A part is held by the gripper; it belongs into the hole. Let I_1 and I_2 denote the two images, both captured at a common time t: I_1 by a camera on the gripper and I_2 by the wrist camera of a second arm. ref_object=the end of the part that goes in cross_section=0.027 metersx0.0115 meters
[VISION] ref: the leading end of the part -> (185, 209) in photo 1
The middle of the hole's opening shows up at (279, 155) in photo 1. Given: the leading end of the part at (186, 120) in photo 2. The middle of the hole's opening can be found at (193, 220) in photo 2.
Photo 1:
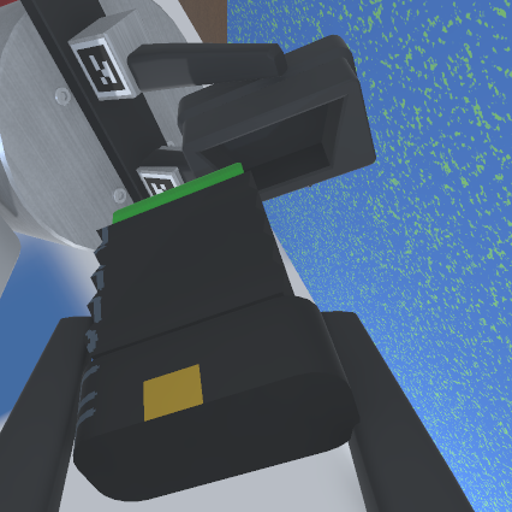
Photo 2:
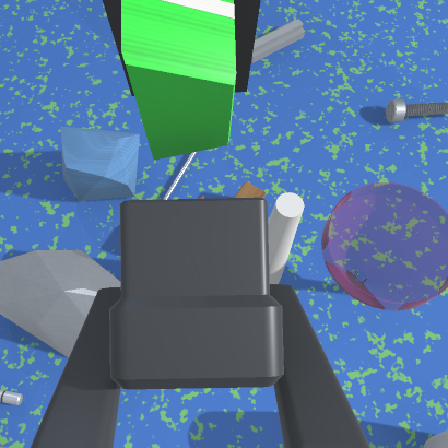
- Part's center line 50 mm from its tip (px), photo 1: (209, 402)
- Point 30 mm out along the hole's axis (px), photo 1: (298, 240)
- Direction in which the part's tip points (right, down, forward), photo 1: [-0.05, -0.62, 0.78]
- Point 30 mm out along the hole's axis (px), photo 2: (190, 42)
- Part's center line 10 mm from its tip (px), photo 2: (184, 46)
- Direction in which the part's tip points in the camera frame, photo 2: [0.02, 0.99, -0.14]
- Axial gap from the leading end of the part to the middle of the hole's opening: 9.2 mm
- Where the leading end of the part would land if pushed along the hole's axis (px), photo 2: (187, 194)
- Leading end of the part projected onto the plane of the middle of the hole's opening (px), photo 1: (186, 186)

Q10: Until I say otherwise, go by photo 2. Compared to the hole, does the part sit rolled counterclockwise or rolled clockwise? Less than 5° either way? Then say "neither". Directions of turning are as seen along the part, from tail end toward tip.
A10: neither

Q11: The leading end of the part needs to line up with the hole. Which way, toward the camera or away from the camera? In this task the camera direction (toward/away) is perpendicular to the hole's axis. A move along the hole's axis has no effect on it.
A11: Away

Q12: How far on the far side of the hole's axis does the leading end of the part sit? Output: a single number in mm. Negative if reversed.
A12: -20.4

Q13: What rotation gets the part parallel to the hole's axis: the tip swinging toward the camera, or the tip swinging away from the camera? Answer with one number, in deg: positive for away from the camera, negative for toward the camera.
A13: 5

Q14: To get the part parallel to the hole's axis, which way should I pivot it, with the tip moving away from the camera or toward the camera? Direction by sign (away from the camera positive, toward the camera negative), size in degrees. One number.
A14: 5

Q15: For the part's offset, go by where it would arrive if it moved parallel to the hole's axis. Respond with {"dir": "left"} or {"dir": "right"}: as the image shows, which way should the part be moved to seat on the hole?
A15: {"dir": "right"}

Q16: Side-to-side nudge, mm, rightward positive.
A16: 0.8 mm

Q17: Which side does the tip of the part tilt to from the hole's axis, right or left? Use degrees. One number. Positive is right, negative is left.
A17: 0

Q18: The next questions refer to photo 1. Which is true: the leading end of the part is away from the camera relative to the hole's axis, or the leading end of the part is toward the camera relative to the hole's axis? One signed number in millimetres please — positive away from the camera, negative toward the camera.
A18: 4.8

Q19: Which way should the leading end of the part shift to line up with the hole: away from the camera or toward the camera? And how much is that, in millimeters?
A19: Toward, 4.8 mm
